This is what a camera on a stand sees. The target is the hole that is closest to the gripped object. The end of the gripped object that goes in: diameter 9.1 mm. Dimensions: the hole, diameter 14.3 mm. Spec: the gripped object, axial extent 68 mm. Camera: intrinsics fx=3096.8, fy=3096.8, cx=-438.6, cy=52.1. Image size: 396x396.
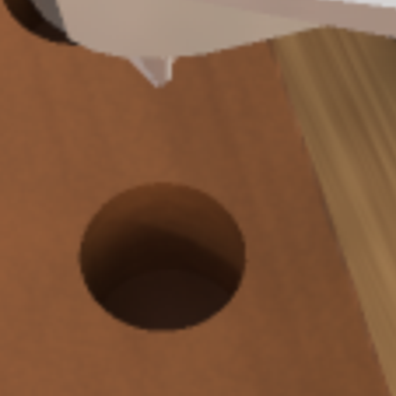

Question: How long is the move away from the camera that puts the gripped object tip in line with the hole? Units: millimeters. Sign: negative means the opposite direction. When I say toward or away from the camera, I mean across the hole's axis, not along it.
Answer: -2.0
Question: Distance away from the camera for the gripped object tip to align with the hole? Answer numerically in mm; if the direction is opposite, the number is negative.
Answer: -2.0
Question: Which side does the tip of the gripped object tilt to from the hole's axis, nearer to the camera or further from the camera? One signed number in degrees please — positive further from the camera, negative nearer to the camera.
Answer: 0
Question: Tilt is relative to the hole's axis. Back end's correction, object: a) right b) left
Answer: a
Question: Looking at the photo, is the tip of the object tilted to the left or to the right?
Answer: To the right.
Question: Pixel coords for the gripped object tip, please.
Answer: x=159, y=75
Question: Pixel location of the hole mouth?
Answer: x=162, y=256
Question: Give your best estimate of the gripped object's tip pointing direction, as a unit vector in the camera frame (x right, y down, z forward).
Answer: [0.32, 0.46, 0.83]
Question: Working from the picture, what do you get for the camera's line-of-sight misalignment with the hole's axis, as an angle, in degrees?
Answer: 25
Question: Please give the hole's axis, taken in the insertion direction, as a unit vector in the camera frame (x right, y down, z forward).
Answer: [0.20, 0.48, 0.86]
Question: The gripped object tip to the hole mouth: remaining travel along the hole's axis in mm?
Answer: 29.5 mm
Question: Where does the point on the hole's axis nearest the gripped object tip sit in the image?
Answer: x=149, y=99
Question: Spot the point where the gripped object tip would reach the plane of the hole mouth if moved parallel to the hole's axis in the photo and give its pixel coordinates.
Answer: x=171, y=234
